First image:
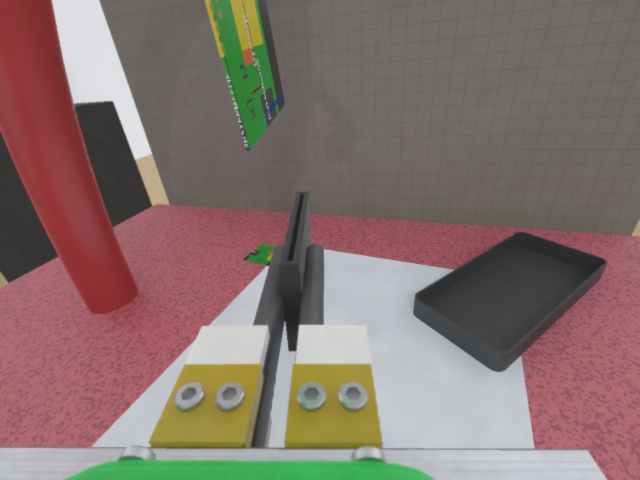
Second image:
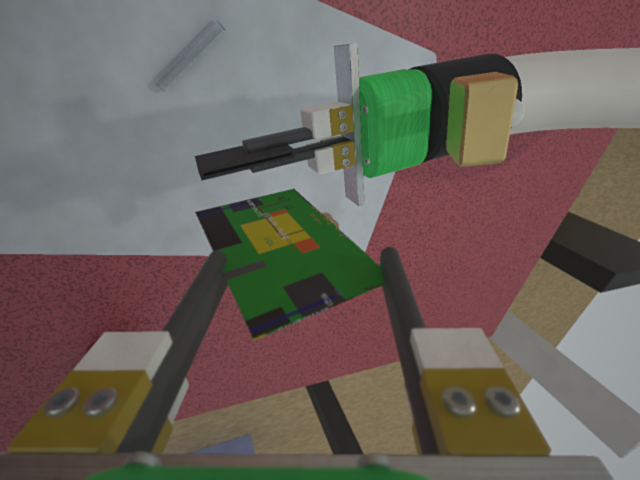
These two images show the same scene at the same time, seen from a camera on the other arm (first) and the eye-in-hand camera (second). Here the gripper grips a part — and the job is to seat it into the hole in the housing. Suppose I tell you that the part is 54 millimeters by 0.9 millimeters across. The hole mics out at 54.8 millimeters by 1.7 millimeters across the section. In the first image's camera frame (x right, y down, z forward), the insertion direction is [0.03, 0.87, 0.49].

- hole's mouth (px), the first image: [297, 219]
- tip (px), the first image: [269, 123]
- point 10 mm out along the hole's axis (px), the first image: [295, 194]
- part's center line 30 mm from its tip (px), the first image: [246, 19]
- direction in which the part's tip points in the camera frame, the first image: [0.13, 0.80, 0.58]
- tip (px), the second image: [247, 199]
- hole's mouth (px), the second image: [249, 164]
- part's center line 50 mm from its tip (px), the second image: [286, 249]
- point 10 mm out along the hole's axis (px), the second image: [252, 168]
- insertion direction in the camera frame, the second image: [-0.38, -0.46, 0.80]
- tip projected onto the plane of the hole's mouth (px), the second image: [237, 181]
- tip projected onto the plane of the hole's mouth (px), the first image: [278, 209]

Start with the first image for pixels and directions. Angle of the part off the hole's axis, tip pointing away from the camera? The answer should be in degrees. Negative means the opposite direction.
5

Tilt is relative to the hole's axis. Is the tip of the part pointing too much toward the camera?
No

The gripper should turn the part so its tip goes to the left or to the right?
So the tip goes to the left.

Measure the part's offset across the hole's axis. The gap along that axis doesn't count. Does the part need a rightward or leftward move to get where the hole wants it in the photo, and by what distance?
Rightward, 6.8 mm

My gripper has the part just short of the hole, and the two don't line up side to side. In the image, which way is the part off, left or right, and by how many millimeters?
Left, 6.8 mm

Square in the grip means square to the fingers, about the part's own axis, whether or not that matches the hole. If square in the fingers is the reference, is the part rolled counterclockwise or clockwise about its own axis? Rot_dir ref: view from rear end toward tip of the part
clockwise

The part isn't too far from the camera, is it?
Yes, it is.

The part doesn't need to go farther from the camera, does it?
No, it doesn't.

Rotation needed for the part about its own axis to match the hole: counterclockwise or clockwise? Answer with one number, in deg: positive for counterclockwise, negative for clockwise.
5

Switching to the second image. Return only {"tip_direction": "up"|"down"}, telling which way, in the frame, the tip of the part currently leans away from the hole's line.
{"tip_direction": "up"}

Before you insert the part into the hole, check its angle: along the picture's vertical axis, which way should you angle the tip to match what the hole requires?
Down
